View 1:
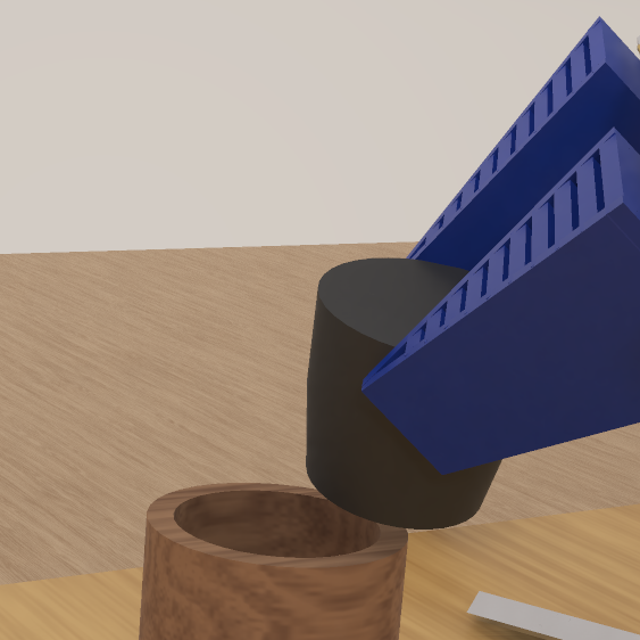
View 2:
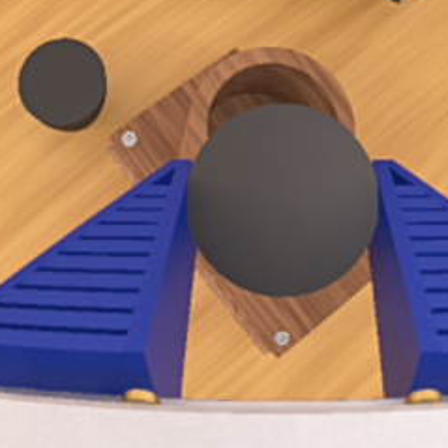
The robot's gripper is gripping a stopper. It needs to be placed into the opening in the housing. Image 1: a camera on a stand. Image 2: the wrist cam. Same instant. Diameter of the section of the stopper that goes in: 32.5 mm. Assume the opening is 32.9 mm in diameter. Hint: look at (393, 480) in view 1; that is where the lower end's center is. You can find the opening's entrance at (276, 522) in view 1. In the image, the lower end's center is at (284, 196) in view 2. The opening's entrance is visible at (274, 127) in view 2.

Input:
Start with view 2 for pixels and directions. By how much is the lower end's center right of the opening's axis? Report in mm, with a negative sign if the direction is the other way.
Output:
0.6
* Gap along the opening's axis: 9.0 mm
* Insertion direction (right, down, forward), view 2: [-0.21, 0.09, 0.97]
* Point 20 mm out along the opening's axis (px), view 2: (292, 108)
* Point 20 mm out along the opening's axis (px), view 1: (286, 400)
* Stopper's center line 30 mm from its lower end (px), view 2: (282, 201)
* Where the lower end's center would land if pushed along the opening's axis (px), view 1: (388, 534)
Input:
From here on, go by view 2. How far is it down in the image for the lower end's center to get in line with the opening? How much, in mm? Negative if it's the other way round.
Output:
-17.6
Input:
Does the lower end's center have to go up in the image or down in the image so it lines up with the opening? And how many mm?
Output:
Up, 17.6 mm
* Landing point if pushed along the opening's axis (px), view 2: (276, 199)
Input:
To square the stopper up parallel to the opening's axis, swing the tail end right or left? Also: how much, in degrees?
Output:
Right, 13 degrees
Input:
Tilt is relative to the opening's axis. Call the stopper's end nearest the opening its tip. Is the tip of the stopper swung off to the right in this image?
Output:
Yes.
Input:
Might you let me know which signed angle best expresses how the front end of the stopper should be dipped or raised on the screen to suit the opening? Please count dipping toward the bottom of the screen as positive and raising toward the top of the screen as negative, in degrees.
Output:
+7°
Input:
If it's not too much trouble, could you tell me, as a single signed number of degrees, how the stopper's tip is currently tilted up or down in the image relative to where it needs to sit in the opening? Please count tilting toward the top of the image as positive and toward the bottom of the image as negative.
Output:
+7°
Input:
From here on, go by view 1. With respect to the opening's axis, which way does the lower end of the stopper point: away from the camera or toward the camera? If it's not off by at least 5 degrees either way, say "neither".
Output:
Away
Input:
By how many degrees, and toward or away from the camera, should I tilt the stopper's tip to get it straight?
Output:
13 degrees, toward the camera.
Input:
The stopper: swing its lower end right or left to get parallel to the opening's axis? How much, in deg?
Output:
Right, 6 degrees
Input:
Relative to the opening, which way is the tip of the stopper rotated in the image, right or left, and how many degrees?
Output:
Left, 6 degrees
